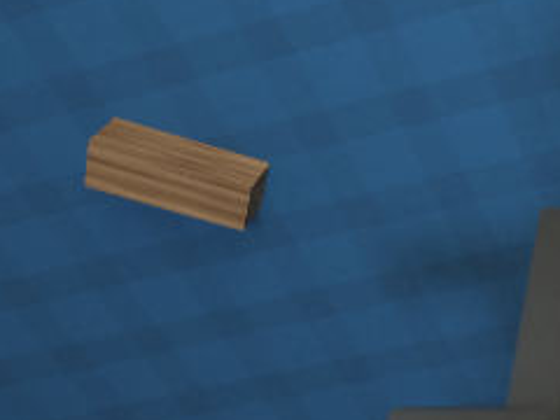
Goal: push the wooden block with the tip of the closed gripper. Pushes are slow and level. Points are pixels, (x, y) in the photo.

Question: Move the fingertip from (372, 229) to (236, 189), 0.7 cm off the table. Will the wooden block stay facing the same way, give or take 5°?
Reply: Yes
